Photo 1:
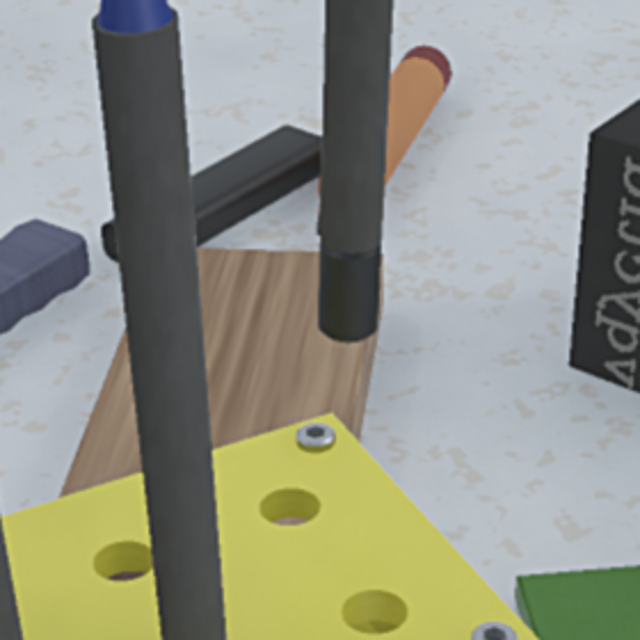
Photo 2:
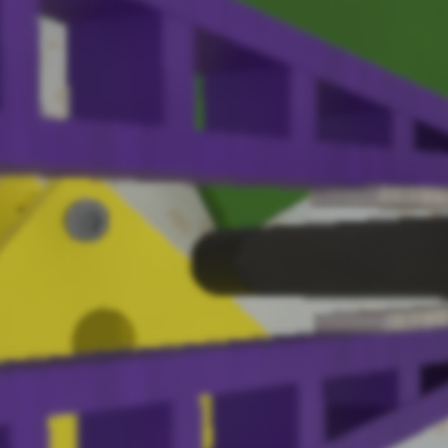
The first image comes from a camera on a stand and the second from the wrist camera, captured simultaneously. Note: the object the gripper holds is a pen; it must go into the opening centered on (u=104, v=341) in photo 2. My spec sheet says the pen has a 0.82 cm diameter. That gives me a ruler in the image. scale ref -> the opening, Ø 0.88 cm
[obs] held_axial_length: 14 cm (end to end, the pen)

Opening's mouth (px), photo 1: (289, 506)
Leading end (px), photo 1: (347, 331)
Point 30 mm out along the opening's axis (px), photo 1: (282, 324)
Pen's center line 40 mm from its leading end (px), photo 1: (357, 42)
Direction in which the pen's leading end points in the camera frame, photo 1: [0.02, 0.78, 0.62]
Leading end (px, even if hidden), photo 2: (216, 262)
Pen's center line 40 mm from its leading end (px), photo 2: (404, 258)
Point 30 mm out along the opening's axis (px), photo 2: (202, 359)
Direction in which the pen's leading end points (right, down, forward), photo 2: [-0.63, 0.01, 0.78]
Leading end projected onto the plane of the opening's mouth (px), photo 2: (138, 257)
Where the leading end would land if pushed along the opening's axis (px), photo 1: (349, 470)

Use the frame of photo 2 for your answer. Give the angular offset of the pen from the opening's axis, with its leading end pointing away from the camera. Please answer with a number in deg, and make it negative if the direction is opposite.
-1

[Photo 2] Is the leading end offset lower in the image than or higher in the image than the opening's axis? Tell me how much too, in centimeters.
Higher, 1.1 cm

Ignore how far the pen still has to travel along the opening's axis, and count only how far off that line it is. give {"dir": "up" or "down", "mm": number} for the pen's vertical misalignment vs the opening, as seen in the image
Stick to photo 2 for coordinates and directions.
{"dir": "up", "mm": 11}

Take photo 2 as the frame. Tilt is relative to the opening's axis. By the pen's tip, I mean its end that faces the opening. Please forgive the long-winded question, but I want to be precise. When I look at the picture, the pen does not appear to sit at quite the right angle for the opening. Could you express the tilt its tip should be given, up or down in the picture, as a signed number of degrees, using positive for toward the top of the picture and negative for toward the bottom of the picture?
+2°

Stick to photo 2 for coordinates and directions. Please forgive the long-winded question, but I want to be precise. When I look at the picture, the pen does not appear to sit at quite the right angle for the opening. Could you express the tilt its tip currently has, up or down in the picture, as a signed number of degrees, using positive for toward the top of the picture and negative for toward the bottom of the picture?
-2°

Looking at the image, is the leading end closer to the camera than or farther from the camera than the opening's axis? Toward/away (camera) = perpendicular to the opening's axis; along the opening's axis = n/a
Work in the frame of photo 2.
Farther

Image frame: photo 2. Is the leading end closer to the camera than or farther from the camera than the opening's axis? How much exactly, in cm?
Farther, 0.3 cm

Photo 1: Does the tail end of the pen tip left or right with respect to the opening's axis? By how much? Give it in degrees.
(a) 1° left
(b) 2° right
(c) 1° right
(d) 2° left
b
